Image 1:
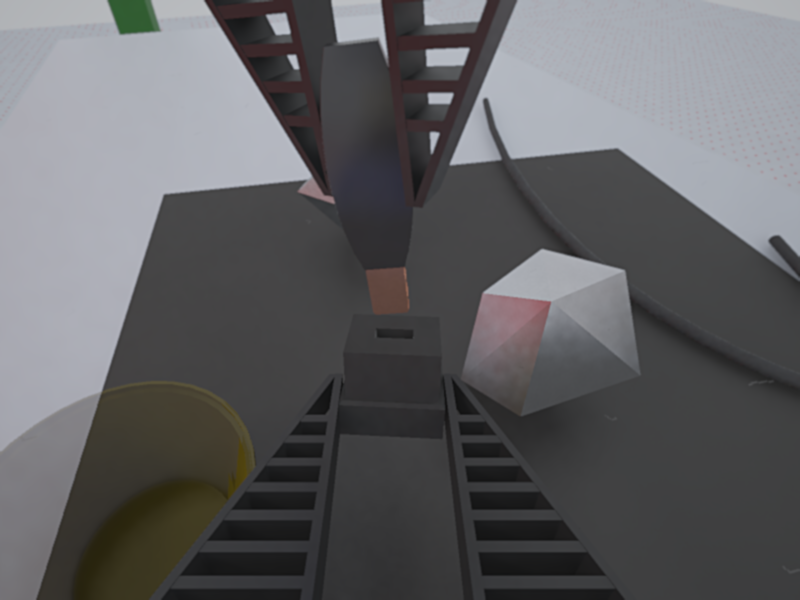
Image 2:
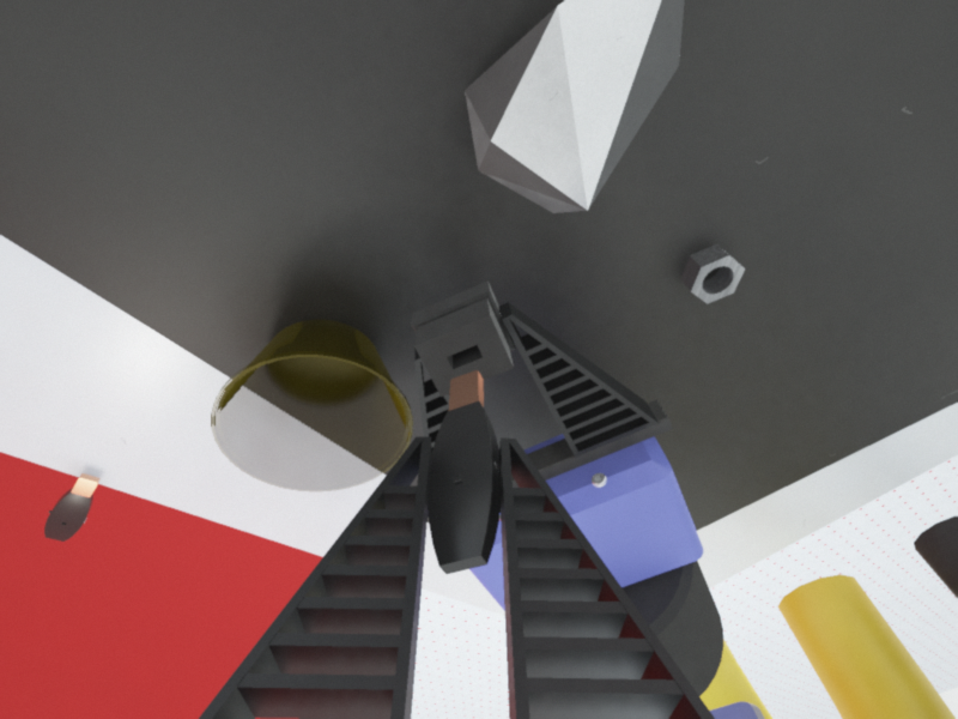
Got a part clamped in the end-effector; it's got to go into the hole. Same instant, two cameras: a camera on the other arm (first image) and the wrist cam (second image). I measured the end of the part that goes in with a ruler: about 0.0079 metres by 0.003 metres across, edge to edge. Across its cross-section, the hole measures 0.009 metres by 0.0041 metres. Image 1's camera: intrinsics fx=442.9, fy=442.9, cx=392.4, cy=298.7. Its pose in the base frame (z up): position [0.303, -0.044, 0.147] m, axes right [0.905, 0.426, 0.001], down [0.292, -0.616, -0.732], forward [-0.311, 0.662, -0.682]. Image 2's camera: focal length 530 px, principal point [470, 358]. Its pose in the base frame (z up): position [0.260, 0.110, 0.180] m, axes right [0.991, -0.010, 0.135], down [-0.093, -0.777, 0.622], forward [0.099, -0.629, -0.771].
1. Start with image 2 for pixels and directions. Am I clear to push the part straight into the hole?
Not yet. Tilt the part's back end 2° right and 12° toward the camera, pivoting on its tip. Shift the part 2 mm toward the camera. Then push it straight in.

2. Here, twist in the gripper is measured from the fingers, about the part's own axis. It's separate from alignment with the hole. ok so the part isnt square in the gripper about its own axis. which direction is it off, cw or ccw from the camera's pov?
ccw

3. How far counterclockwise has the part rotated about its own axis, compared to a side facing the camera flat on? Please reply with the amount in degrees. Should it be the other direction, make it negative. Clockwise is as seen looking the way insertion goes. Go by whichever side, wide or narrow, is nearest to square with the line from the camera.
25
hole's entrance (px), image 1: [394, 333]
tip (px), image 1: [391, 309]
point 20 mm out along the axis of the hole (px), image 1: [395, 255]
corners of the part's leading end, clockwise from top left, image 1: [376, 306], [407, 304], [407, 312], [375, 314]
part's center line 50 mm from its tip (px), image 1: [354, 62]
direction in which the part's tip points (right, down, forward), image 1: [0.11, 0.78, 0.61]
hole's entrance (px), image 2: [464, 357]
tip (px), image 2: [466, 378]
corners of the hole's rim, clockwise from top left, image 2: [446, 357], [477, 344], [483, 357], [452, 369]
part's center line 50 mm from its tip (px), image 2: [463, 551]
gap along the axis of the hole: 8 mm
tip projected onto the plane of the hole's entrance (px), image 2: [466, 364]
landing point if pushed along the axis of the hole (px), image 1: [391, 338]

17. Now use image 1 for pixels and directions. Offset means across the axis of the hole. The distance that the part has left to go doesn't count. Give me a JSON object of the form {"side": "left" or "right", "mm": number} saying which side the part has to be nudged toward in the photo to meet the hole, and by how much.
{"side": "right", "mm": 1}

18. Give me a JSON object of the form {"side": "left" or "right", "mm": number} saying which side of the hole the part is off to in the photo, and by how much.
{"side": "left", "mm": 1}
